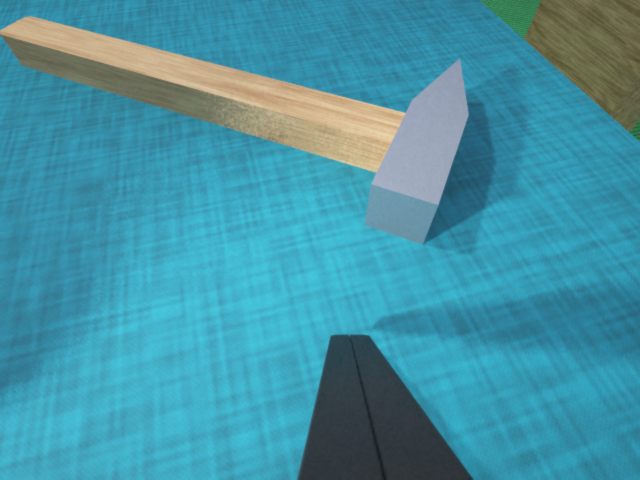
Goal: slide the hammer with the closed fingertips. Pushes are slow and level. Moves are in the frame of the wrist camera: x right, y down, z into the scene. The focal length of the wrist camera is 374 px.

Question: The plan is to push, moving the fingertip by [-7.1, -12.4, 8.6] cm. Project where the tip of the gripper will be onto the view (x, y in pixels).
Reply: [214, 85]

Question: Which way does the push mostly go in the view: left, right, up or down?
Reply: up

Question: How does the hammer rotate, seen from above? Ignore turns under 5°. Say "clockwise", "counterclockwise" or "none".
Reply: clockwise

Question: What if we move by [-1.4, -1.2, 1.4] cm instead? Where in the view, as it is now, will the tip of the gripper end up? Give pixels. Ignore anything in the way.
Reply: [311, 298]

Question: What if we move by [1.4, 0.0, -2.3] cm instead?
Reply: [405, 360]
